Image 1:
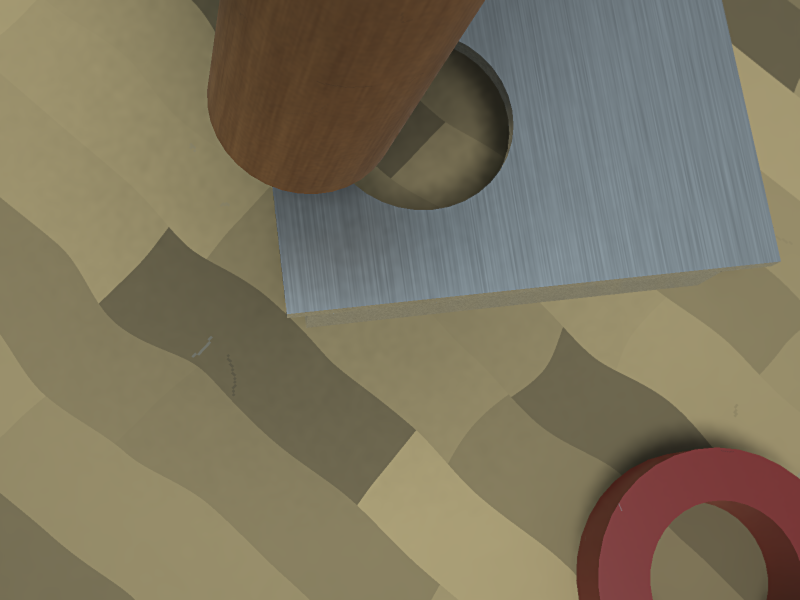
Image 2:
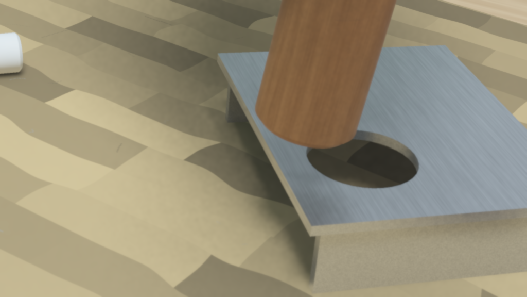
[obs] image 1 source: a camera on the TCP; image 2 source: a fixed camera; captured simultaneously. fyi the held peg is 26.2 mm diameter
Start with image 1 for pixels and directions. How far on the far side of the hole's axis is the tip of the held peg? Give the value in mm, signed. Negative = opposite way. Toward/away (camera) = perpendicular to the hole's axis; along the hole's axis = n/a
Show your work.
Image 1: tip at (301, 109), hole at (418, 118)
Image 2: tip at (303, 125), hole at (362, 157)
Let g be the gap along the axis, d the offset away from image 1's camera, and s the offset to the right in image 1
s ≈ -17.1 mm
In image 1 it looks -4.1 mm out along the axis: 0.43 g + 0.9 d + 0.12 s = -4.1
In image 2 it looks 5.7 mm out along the axis: 0.87 g + 0.49 d + 0.06 s = 5.7
Solving: g = 12.3 mm, d = -8.2 mm
Answer: -8.2
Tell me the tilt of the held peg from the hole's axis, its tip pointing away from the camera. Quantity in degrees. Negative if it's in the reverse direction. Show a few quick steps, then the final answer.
Tip at (301, 109)
20 mm back along its center line: (327, 40)
If it were straight, that would be at (304, 38)
The difference has a component of 4.0 px away from the camera
At about 7.64 px/mm, that's 4.0 / 7.64 = 0.5 mm
Its upper end leans asin(0.5 / 20) = 1° that way, so its tip points toward the camera
Answer: -1
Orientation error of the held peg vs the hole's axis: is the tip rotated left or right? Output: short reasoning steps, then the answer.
Tip at (301, 109)
20 mm back along its center line: (327, 40)
If it were straight, that would be at (304, 38)
The difference has a component of 22.9 px right
At about 8.47 px/mm, that's 22.9 / 8.47 = 2.7 mm
Its upper end leans asin(2.7 / 20) = 8° that way, so its tip points left
Answer: Left
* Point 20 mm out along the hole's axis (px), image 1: (439, 56)
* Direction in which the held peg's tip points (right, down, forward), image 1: [-0.25, 0.22, 0.94]
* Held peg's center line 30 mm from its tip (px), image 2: (334, 16)
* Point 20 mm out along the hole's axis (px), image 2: (373, 90)
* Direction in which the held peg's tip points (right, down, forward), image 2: [-0.22, 0.85, 0.47]
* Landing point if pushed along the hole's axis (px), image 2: (298, 167)
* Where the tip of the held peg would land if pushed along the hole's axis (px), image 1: (300, 143)
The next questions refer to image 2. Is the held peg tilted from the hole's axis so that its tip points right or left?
Left
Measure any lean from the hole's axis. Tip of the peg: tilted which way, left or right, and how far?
8° to the left
